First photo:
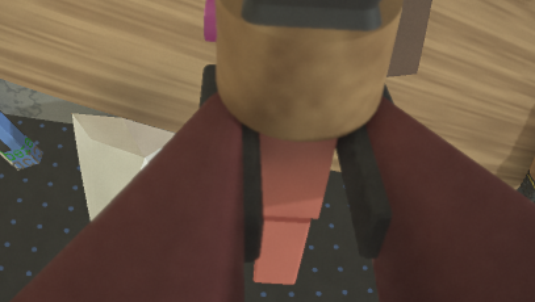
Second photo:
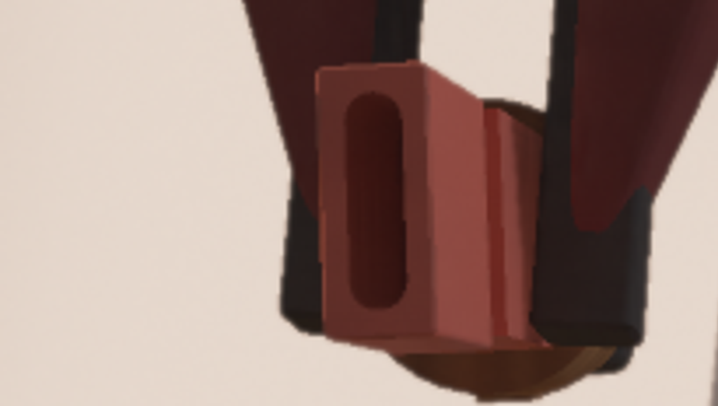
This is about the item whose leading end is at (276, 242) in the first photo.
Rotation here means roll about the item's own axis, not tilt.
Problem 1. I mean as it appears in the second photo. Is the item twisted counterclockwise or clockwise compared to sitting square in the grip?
Counterclockwise
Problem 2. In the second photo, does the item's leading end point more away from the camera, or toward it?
Toward
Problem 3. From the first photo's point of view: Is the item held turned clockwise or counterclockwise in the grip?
Clockwise
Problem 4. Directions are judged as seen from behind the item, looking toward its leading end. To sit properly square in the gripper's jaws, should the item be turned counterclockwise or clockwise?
Counterclockwise
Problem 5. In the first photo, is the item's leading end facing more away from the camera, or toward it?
Away
